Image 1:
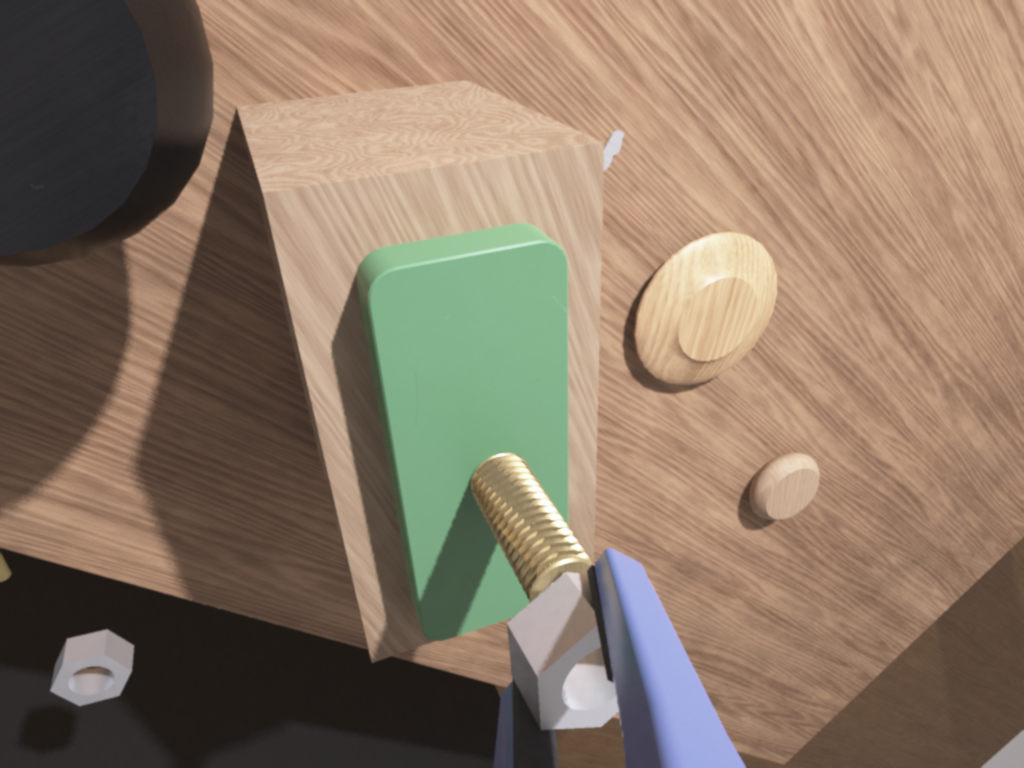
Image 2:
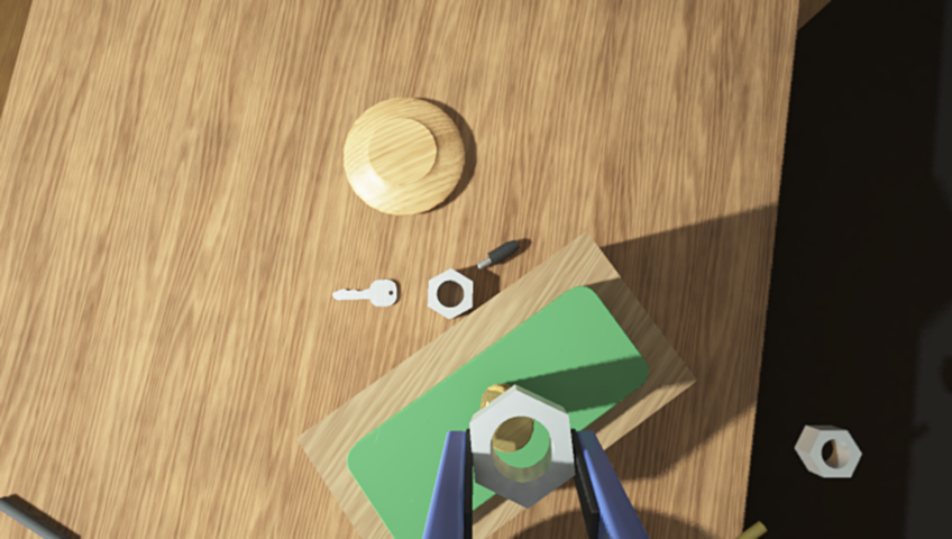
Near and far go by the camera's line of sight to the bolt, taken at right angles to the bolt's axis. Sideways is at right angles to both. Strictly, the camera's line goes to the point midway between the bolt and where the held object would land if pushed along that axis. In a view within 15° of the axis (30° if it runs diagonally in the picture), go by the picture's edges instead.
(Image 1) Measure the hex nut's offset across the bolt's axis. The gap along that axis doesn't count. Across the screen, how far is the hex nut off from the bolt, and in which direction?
4 mm to the left
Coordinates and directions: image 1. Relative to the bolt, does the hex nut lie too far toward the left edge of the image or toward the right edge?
It lies too far toward the left edge.
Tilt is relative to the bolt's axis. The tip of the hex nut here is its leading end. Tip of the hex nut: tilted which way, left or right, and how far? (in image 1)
4° to the left
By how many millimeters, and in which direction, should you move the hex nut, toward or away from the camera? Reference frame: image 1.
1 mm toward the camera
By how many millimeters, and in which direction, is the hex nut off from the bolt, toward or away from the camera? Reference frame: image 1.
1 mm away from the camera
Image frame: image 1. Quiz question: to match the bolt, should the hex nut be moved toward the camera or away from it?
Toward it
